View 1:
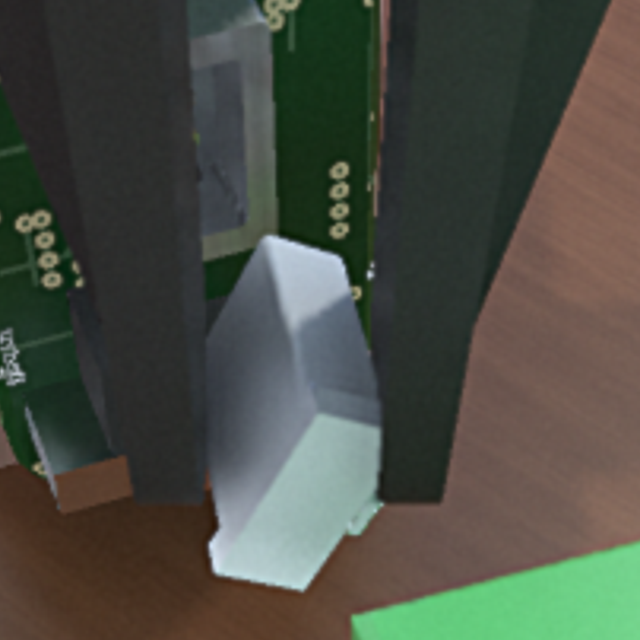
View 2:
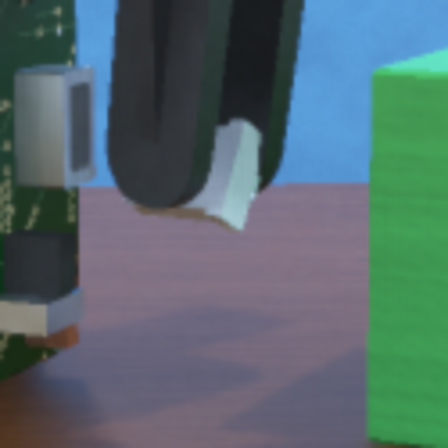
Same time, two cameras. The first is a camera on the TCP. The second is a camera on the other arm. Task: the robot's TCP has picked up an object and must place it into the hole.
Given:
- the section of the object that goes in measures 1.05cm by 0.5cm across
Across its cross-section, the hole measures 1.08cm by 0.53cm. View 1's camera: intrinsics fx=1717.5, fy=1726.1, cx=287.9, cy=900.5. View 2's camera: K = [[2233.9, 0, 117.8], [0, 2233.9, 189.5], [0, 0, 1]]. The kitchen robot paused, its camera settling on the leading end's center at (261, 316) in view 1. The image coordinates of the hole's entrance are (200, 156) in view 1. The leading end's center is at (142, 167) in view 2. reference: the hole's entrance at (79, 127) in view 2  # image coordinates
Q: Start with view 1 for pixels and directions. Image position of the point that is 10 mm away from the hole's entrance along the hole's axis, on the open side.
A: (258, 275)

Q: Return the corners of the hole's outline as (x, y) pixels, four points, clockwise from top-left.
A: (146, 81), (240, 57), (249, 224), (164, 247)

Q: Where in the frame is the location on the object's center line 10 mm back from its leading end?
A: (295, 447)

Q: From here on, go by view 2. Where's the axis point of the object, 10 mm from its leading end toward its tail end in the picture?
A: (213, 173)

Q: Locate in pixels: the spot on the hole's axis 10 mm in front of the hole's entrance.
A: (154, 131)

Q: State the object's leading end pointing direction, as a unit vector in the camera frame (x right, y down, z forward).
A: [-0.83, -0.08, 0.55]

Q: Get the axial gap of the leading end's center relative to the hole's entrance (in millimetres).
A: 8.2 mm

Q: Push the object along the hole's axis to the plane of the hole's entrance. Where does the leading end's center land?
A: (82, 163)

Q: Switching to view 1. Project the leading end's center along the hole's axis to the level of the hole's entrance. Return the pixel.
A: (215, 222)

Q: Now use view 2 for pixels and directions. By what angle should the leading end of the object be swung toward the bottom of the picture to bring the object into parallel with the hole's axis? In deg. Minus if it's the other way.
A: 1.0

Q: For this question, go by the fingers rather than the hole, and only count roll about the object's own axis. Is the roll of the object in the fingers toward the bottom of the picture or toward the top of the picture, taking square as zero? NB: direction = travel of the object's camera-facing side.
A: up

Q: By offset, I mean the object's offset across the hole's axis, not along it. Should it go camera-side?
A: Yes.

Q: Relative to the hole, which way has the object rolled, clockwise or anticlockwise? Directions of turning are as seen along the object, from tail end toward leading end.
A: clockwise

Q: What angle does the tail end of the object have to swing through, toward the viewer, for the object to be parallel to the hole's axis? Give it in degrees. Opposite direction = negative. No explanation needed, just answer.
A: -8.6

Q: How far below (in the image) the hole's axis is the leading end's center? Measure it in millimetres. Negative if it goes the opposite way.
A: 4.4

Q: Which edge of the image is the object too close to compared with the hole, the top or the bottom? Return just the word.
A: bottom

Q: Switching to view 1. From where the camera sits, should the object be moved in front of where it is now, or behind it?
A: in front
